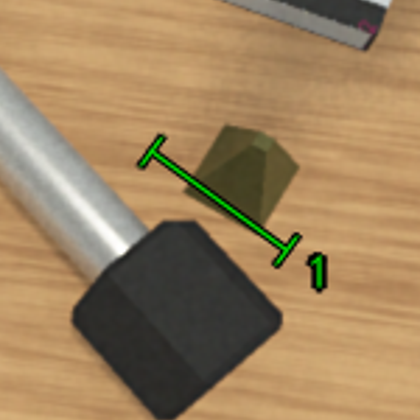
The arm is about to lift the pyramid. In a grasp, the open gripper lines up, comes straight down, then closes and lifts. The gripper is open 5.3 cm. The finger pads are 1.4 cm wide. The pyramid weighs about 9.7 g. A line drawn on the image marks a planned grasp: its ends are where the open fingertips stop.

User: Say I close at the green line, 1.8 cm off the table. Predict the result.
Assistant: The fingers miss it, and close on air.
